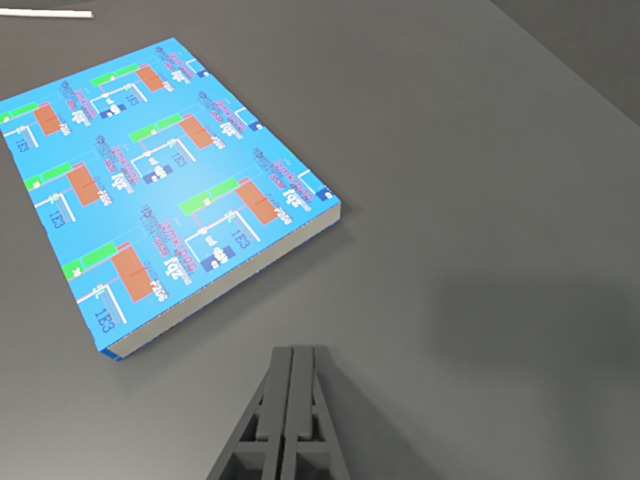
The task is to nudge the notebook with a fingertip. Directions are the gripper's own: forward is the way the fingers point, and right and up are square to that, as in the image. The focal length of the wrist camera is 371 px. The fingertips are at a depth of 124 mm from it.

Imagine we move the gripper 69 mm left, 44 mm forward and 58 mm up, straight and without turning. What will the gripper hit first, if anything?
The notebook

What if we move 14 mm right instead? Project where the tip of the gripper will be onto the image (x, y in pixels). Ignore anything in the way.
[335, 358]
